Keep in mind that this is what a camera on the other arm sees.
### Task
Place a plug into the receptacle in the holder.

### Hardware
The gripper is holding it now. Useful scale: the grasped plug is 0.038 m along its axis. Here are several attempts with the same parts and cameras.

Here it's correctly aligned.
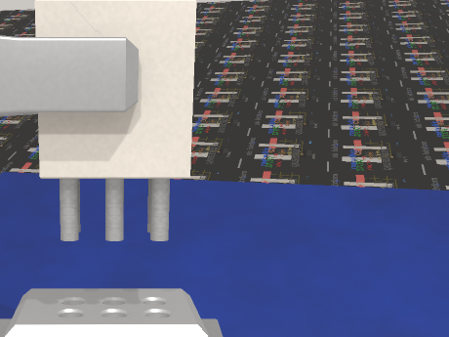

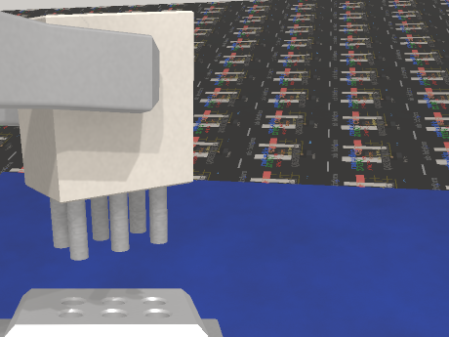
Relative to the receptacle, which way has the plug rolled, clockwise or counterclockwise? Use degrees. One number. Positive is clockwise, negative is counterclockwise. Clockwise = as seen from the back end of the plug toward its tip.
-26

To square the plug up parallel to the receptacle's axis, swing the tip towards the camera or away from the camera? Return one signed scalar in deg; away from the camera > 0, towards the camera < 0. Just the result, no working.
-6

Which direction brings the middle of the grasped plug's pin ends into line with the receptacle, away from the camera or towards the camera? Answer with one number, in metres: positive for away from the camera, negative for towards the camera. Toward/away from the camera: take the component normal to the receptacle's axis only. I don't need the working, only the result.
0.000
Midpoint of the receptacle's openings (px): [113, 307]

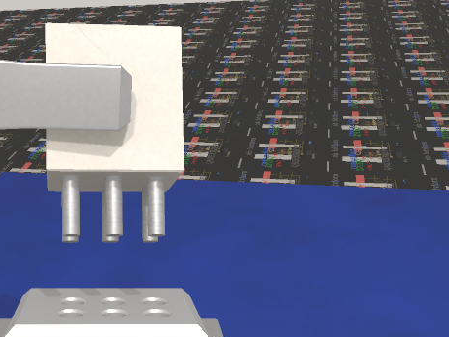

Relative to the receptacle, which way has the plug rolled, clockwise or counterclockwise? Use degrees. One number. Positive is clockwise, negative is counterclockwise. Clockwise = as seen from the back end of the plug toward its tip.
-5

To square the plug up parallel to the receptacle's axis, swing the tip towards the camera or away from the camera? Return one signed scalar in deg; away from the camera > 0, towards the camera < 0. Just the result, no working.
19

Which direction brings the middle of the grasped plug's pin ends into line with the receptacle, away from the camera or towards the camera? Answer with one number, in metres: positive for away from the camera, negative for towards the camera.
-0.005
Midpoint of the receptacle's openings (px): [113, 307]

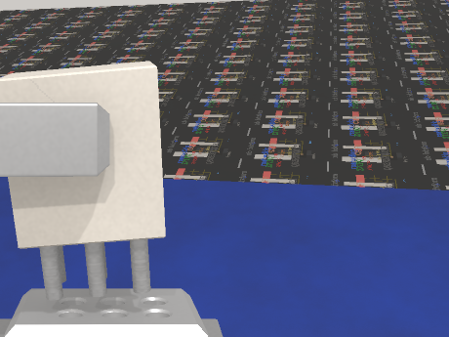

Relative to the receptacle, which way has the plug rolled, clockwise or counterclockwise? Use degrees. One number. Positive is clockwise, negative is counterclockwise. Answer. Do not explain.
1

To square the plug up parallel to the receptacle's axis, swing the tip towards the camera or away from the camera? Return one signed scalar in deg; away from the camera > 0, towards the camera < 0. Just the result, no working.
-7

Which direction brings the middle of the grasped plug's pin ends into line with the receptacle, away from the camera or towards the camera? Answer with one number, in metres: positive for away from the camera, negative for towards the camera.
0.000
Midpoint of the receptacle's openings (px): [113, 307]

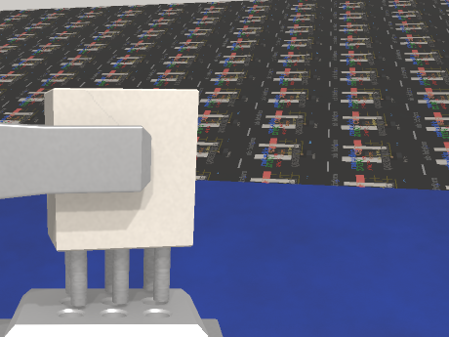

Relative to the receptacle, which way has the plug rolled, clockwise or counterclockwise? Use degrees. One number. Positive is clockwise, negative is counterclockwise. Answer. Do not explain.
-10

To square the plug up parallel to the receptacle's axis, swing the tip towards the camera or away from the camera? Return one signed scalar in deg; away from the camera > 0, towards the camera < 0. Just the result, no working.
0

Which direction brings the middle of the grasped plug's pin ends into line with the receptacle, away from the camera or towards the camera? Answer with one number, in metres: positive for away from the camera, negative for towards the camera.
-0.005
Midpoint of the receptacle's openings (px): [113, 307]

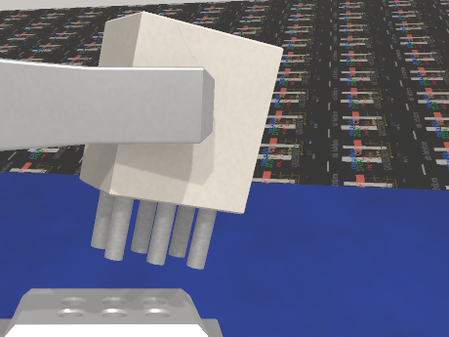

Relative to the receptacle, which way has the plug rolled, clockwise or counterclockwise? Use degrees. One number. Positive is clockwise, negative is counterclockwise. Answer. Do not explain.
-19

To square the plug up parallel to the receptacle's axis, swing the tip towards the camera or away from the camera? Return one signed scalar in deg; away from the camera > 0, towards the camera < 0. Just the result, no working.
0

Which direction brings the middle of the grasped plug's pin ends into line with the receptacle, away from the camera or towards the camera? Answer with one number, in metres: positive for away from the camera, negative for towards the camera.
0.002
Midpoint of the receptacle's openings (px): [113, 307]

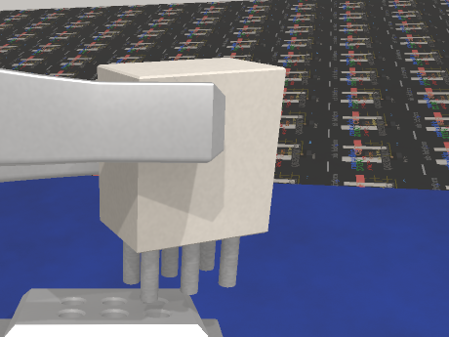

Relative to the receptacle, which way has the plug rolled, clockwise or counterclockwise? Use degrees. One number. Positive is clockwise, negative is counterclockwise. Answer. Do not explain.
-21

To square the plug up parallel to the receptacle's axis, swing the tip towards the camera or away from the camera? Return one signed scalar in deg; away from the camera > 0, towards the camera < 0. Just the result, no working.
-11
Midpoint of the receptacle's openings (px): [113, 307]

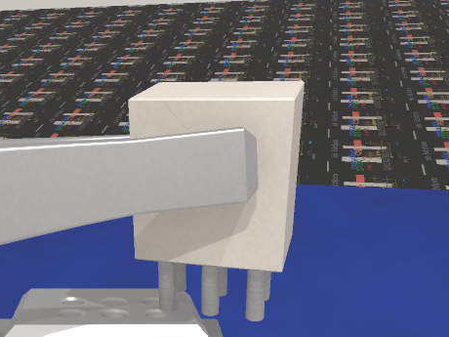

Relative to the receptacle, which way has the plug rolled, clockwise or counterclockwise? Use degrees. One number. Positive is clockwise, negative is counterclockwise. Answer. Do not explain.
21

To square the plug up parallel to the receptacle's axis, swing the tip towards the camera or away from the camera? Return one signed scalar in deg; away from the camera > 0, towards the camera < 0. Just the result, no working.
-11
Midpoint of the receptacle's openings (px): [113, 307]
